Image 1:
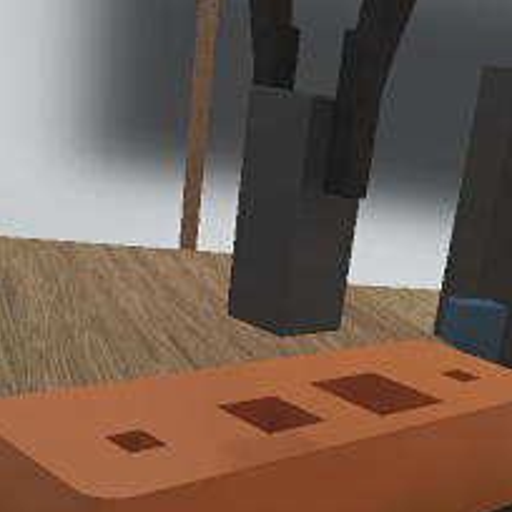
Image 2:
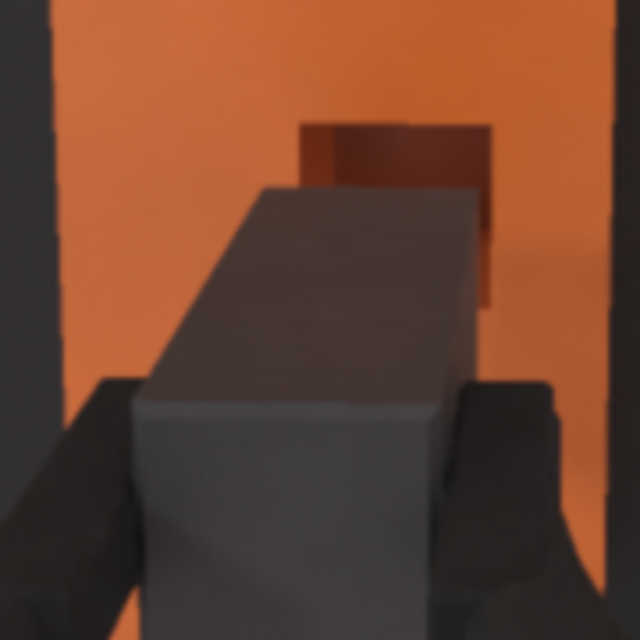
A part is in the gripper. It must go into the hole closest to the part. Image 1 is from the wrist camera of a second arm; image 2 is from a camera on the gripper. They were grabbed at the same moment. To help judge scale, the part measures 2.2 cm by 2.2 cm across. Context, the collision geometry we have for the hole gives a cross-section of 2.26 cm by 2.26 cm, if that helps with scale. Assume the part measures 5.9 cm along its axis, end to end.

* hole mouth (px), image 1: (271, 413)
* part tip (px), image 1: (283, 323)
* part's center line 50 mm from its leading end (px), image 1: (307, 130)
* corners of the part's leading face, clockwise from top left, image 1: (230, 316), (284, 311), (335, 330), (281, 337)
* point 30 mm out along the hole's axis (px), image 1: (284, 310)
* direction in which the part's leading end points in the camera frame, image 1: [-0.14, 0.92, 0.36]
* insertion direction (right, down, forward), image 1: [-0.14, 0.92, 0.36]
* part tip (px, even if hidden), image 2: (372, 288)
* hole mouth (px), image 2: (395, 216)
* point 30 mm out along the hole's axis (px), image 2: (368, 300)
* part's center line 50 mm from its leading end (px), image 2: (304, 498)
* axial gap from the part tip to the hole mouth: 26.1 mm
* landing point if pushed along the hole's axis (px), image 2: (395, 216)
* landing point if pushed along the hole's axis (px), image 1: (271, 413)
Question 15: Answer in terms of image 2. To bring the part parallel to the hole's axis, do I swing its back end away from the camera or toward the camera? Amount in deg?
0°
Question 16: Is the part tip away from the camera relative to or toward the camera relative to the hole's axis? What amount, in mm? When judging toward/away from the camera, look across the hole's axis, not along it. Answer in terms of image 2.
0.0 mm
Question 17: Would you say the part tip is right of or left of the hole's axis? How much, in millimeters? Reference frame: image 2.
0.0 mm
